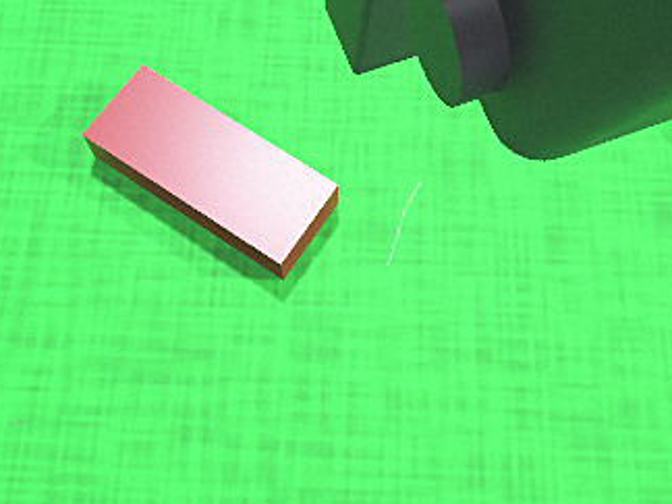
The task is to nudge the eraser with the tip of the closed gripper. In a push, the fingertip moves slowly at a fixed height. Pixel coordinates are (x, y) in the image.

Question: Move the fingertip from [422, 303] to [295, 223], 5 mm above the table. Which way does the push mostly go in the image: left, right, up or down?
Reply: left

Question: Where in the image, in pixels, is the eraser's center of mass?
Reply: [211, 170]

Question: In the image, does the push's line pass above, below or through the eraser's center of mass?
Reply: Through it

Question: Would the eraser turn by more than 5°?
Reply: No
